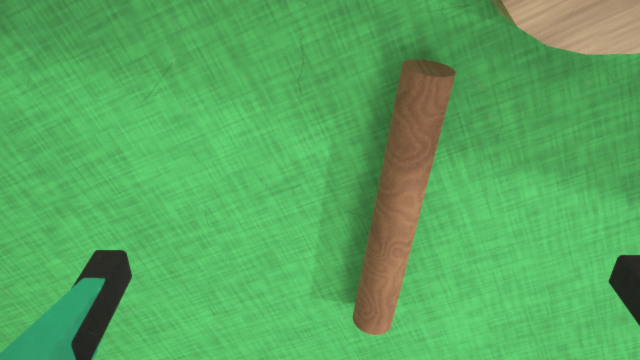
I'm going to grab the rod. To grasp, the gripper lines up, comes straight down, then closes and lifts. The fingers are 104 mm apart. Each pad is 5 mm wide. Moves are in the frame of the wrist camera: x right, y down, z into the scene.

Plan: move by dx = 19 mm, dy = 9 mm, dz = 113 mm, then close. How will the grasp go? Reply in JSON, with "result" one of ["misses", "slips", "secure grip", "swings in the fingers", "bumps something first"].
{"result": "secure grip"}

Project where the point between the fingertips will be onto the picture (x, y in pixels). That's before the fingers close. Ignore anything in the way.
(387, 242)
